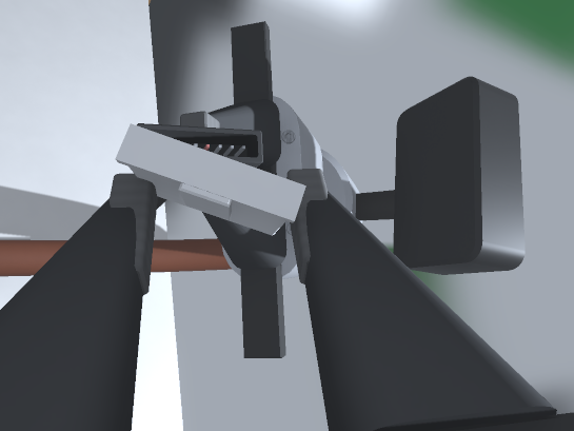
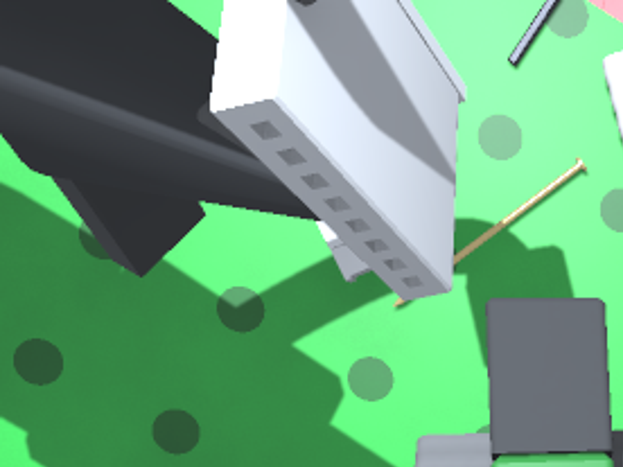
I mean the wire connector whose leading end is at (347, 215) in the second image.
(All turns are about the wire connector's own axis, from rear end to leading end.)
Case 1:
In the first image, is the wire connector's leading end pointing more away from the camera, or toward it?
Away
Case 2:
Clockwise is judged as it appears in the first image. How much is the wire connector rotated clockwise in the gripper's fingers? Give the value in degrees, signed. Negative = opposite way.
22
